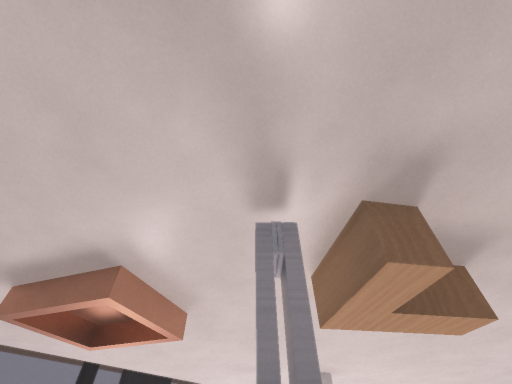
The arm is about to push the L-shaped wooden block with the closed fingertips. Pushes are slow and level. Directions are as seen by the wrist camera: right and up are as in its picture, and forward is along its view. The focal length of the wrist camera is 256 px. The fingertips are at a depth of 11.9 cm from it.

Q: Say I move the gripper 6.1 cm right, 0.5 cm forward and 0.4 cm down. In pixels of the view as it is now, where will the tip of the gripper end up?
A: (398, 241)

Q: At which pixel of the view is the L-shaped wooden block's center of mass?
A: (390, 285)

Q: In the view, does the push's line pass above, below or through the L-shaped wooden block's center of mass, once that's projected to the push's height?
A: Above it

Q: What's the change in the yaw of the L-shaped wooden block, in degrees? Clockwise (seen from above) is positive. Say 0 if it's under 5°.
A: 23

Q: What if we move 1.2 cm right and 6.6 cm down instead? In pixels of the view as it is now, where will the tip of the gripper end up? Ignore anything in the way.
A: (300, 376)

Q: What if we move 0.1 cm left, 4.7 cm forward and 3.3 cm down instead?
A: (267, 273)
